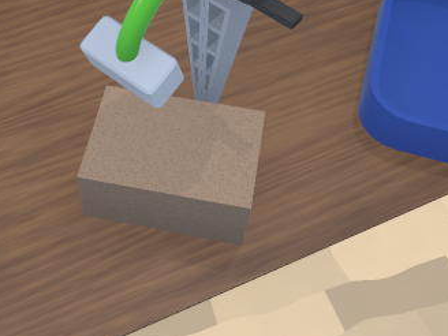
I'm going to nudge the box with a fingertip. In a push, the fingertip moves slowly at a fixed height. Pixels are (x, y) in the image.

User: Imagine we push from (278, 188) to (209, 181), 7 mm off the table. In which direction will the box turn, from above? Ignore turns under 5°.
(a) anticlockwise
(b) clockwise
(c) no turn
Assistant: c
